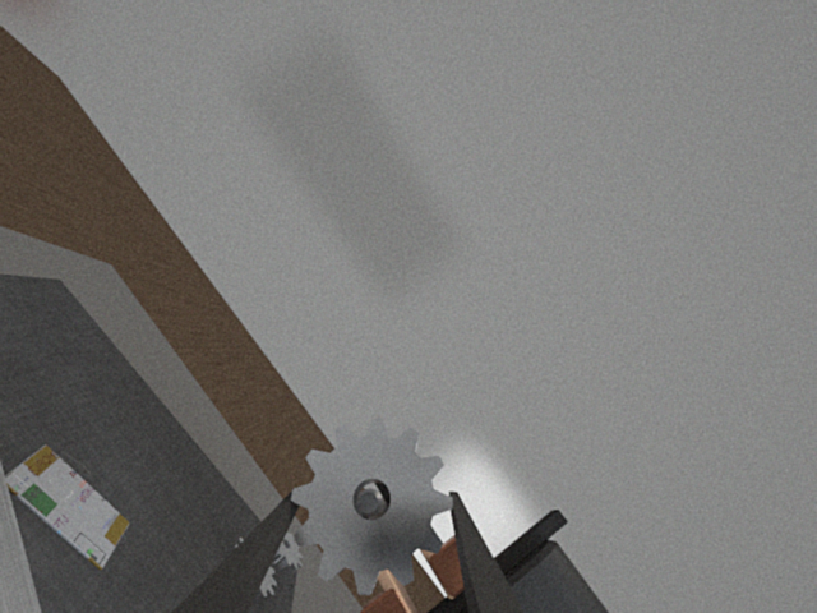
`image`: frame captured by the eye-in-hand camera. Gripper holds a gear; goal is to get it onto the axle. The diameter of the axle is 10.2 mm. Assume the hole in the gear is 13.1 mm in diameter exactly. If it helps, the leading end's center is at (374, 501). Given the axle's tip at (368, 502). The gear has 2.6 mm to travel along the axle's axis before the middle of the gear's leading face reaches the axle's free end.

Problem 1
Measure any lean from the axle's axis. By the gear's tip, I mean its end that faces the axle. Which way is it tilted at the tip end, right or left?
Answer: left
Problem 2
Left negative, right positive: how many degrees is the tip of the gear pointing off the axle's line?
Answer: -4°
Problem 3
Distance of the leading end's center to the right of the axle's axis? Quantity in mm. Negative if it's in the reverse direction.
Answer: 3
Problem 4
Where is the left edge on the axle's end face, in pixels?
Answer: (358, 502)
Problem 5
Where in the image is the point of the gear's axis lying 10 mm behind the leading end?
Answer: (372, 499)
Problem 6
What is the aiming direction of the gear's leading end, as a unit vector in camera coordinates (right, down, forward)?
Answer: [0.00, 0.47, 0.88]
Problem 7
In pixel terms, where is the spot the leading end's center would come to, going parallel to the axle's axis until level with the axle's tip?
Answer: (375, 502)
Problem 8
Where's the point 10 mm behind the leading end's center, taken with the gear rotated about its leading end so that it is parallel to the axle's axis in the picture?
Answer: (370, 498)
